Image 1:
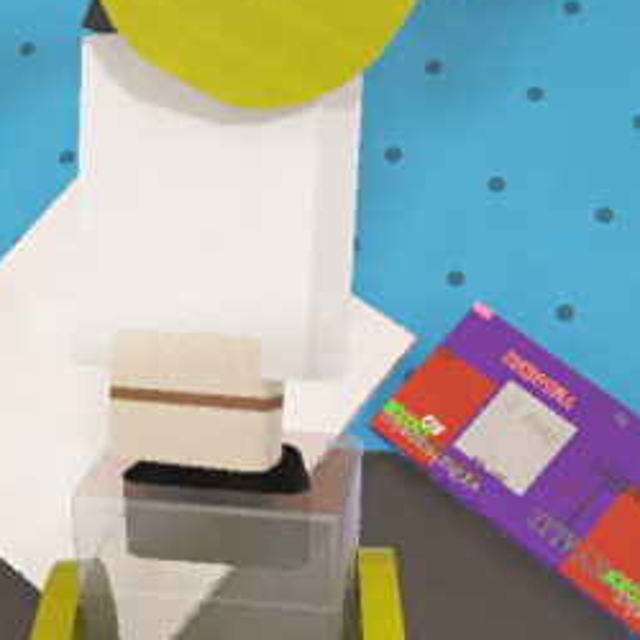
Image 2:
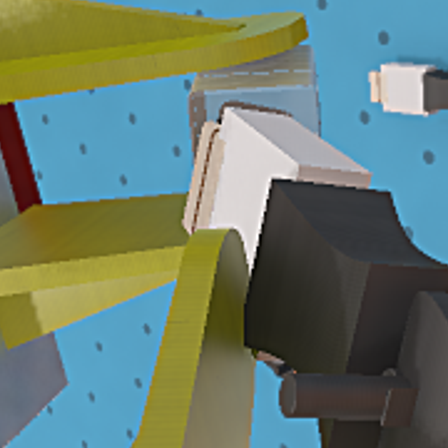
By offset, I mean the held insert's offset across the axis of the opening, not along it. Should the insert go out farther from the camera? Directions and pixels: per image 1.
Yes
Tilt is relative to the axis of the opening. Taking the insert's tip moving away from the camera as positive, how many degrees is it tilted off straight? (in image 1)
-19°
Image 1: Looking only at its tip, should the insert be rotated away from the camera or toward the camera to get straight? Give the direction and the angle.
Away from the camera, 19°
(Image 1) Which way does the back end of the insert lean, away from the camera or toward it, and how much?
Away from the camera, 19 degrees.
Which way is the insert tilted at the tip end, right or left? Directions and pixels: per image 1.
Left
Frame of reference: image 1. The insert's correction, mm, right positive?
1.5 mm
